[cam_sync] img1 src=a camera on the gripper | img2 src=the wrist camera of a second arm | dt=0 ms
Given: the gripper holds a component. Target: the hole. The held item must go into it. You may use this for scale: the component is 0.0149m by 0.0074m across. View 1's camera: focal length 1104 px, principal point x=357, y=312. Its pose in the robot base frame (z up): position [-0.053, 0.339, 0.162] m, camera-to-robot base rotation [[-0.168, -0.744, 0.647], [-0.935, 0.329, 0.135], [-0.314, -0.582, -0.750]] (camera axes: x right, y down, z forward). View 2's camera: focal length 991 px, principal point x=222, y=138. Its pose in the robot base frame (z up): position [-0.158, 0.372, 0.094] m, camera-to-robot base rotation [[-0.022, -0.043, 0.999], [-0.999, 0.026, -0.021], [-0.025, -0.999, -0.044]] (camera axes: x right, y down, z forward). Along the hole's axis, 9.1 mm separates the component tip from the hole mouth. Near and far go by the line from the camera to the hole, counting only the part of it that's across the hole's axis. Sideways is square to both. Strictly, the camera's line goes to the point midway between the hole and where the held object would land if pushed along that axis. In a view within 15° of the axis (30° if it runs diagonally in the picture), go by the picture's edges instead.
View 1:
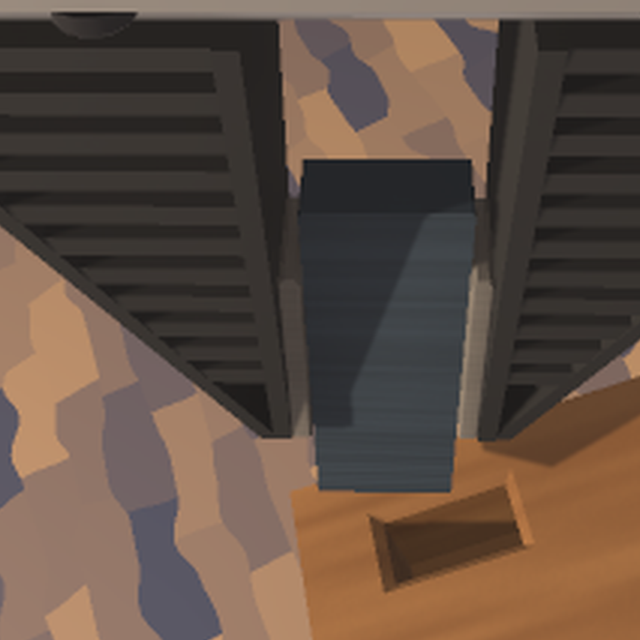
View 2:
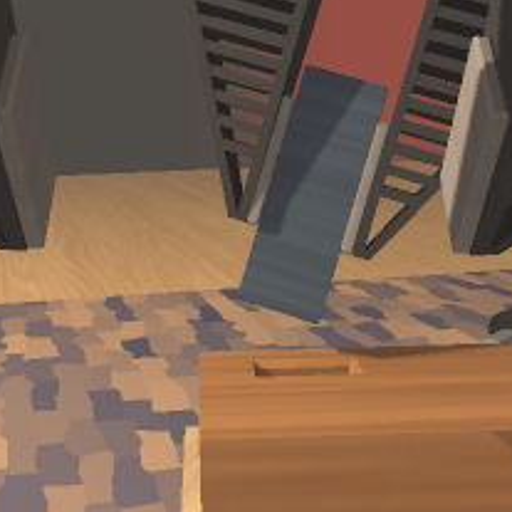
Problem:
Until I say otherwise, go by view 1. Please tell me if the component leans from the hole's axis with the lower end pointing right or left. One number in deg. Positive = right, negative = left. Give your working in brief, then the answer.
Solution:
Lower end at x=384, y=465
30 mm back along its center line: x=386, y=286
If it were straight, that would be at x=290, y=312
The difference has a component of 95.7 px right
At about 10.65 px/mm, that's 95.7 / 10.65 = 9.0 mm
Its rear end leans asin(9.0 / 30) = 17° that way, so its lower end points left
=> -17

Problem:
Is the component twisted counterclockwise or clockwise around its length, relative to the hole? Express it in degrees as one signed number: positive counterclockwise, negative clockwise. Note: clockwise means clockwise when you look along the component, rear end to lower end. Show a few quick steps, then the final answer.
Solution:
Across its lower end, its midline runs from x=319, y=465 to x=449, y=466
Matched to the hole, that would run from x=320, y=475 to x=448, y=456
So it's rolled about 11° clockwise
=> -11

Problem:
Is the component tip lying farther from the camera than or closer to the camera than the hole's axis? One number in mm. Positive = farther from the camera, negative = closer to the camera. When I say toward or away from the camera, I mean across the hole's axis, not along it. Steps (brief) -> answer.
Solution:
View 1: lower end at x=384, y=465, hole at x=448, y=529
View 2: lower end at x=279, y=308, hole at x=306, y=366
Let g be the gap along the axis, d the offset away from view 1's camera, and s the offset to the right in view 1
s ≈ -2.6 mm
In view 1 it looks 9.7 mm out along the axis: 0.49 g + 0.87 d + 0.02 s = 9.7
In view 2 it looks 10.0 mm out along the axis: 0.96 g + 0.25 d + 0.1 s = 10.0
Solving: g = 9.1 mm, d = 6.1 mm
=> +6.1
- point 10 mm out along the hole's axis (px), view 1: x=425, y=489
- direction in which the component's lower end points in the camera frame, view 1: [0.01, 0.66, 0.75]
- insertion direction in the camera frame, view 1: [0.31, 0.58, 0.75]
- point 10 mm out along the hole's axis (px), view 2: x=305, y=309
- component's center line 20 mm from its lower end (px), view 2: x=311, y=200
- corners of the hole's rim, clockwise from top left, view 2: x=259, y=361, x=347, y=359, x=355, y=371, x=262, y=374
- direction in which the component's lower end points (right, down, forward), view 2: [-0.28, 0.96, 0.02]
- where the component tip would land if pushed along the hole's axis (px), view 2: x=280, y=359
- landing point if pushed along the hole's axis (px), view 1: x=406, y=501

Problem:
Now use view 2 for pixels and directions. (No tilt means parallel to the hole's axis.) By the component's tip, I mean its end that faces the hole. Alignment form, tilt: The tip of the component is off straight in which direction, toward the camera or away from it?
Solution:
The tip is off straight by 2° toward the camera.
